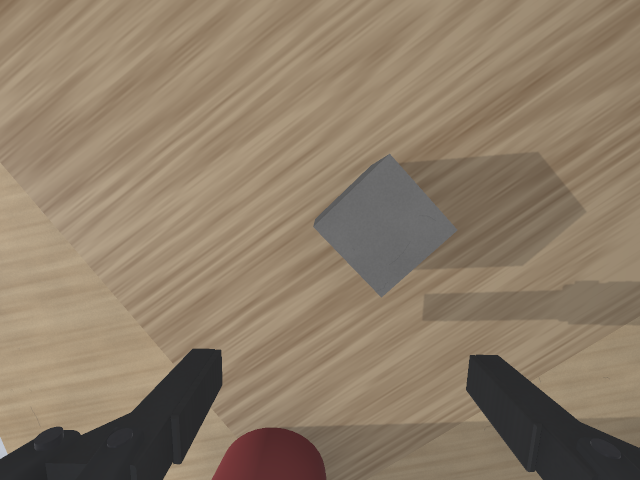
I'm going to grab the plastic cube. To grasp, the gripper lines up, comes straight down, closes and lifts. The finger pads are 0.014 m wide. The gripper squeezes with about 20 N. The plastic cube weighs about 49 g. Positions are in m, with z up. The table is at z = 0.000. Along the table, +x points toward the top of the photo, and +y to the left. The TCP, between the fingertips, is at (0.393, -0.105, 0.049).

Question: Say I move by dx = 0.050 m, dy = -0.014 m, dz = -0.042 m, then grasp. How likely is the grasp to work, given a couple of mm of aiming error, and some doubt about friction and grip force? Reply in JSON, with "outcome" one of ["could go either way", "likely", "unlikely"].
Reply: {"outcome": "likely"}

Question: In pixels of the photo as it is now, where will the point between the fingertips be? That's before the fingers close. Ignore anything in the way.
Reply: (368, 221)

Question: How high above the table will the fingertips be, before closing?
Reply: 0.007 m
